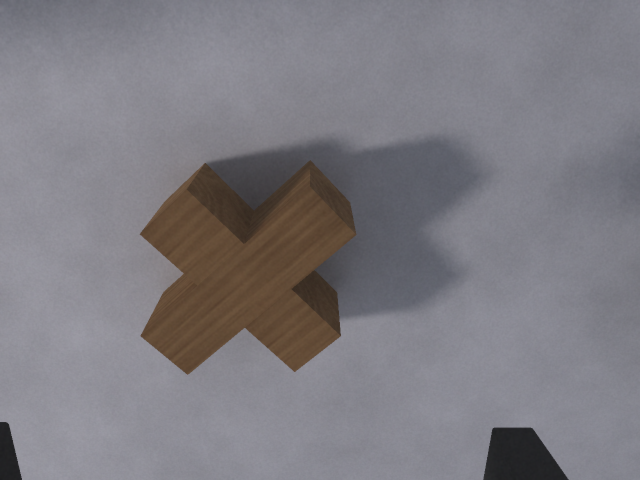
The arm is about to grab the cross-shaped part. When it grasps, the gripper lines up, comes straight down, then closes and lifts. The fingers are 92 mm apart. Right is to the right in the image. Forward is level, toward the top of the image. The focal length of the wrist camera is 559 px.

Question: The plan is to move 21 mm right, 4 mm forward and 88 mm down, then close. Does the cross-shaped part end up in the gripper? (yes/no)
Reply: no

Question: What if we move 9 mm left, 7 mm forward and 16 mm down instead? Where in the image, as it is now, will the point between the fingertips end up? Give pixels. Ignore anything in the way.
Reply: (217, 387)

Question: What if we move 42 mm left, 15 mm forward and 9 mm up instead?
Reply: (1, 436)

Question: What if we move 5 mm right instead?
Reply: (276, 464)

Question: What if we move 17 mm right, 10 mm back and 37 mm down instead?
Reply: (334, 387)

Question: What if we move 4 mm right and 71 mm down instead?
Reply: (289, 294)

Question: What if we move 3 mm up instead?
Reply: (252, 478)
